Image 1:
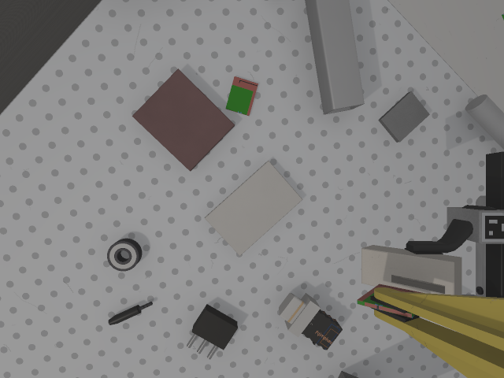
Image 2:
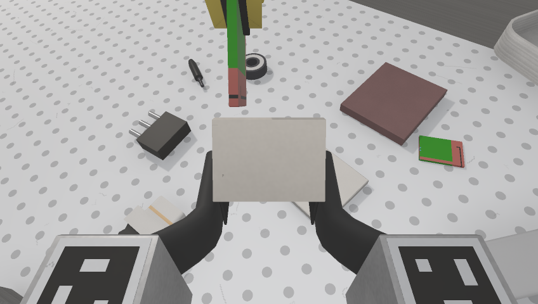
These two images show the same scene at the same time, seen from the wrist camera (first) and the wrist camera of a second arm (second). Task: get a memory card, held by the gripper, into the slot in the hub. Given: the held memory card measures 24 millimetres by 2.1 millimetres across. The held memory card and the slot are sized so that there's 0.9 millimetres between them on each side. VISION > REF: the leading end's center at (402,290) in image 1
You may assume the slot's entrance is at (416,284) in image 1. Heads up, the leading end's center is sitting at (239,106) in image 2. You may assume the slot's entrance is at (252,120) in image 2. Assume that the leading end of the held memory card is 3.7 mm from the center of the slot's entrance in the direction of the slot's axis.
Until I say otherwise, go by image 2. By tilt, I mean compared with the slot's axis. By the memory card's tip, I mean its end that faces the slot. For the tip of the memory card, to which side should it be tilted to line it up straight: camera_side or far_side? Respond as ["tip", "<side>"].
["tip", "camera_side"]
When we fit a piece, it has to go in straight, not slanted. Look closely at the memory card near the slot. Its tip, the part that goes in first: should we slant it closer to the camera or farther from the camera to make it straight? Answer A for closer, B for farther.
A
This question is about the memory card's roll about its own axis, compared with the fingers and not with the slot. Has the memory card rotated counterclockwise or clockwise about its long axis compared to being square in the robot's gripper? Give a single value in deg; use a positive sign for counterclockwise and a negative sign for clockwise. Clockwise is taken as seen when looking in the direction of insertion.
0
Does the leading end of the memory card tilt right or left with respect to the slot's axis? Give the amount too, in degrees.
0°
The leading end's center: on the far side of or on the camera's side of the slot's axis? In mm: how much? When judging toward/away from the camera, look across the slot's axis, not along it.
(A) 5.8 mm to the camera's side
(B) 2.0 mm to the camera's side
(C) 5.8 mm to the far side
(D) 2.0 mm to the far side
C
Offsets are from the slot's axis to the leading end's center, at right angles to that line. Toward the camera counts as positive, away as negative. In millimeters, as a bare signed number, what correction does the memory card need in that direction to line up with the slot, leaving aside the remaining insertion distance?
5.8
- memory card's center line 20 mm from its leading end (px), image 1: (391,301)
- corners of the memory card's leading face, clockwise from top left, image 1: (379,283), (428,293), (428,297), (379,287)
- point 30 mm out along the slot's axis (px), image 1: (394,298)
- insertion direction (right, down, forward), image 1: [0.72, 0.00, 0.69]
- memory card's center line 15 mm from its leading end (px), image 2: (238,46)
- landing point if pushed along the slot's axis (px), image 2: (239,120)
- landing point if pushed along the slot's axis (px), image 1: (405,288)
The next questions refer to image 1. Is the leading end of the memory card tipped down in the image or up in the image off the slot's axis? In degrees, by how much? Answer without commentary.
0°
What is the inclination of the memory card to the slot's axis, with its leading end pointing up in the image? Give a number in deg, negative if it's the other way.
0
